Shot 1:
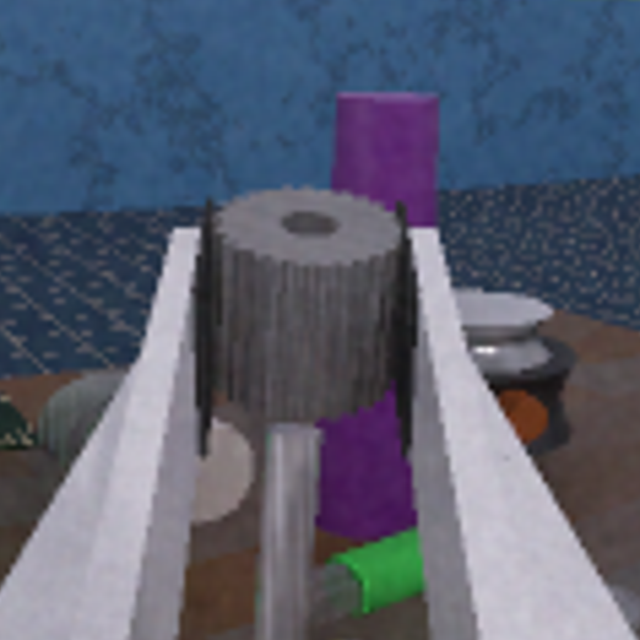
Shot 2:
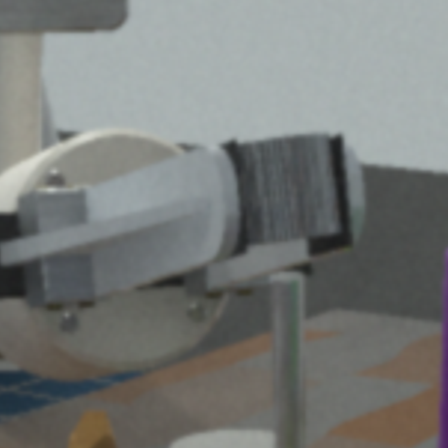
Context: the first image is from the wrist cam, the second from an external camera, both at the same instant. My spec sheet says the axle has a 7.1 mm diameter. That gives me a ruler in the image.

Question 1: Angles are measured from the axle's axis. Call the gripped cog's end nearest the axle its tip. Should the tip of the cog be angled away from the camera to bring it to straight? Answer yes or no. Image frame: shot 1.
no
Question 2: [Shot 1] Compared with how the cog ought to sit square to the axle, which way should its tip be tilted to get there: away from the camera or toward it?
Toward it
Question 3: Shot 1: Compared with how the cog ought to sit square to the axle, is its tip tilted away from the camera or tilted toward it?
Away from the camera
